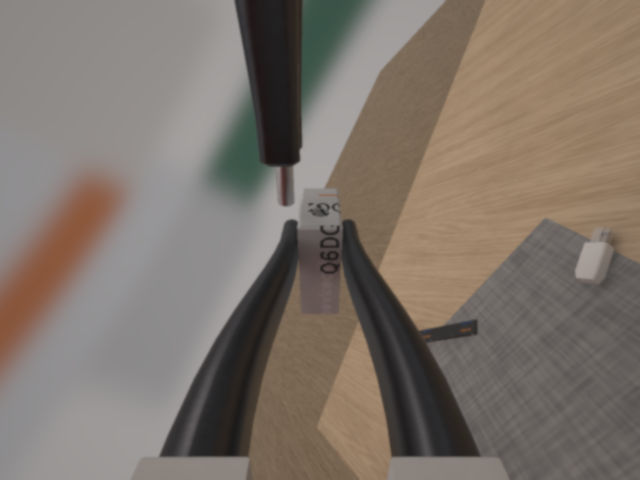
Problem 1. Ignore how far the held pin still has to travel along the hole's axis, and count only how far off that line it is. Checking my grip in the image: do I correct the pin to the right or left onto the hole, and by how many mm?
Right, 14.6 mm
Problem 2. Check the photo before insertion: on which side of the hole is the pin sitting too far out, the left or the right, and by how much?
The left, 14.6 mm
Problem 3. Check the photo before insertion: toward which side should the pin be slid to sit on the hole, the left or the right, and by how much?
The right, 14.6 mm
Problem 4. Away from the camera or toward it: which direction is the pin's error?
Away from the camera.
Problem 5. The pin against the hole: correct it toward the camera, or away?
toward the camera
